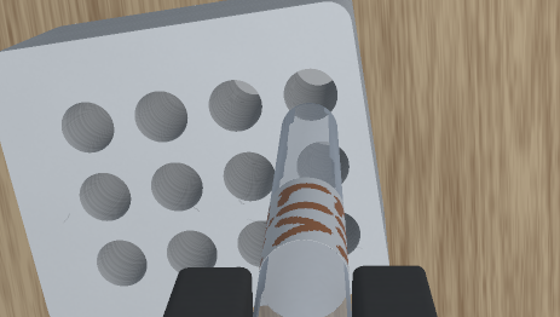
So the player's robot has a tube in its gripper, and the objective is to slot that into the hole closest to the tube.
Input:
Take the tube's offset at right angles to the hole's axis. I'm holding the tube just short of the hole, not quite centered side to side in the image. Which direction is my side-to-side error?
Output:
Rightward.
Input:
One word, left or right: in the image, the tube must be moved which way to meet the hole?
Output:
left
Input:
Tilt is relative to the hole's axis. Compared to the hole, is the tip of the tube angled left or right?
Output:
Left.
